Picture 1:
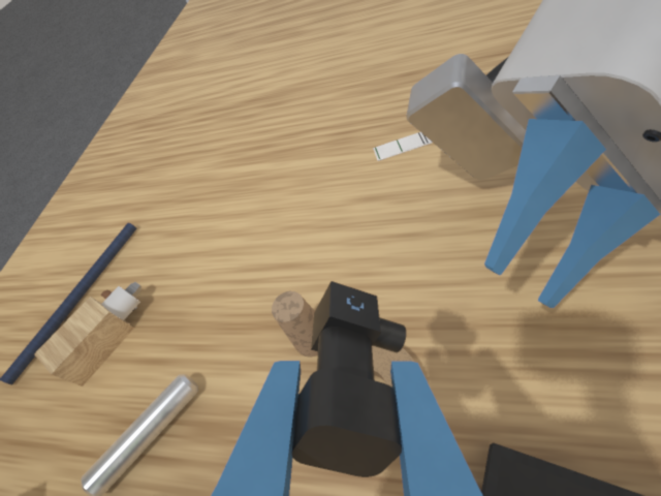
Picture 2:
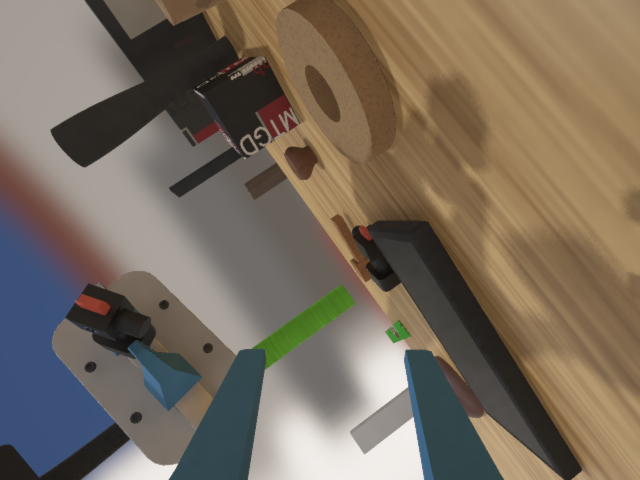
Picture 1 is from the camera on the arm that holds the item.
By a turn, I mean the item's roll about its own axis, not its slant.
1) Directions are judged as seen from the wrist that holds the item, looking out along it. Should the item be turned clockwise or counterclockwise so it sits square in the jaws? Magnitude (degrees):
counterclockwise, 23 degrees
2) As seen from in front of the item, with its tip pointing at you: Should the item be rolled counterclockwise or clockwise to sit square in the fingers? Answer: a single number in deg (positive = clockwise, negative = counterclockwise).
23
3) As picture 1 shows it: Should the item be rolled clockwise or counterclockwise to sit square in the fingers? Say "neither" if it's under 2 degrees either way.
counterclockwise
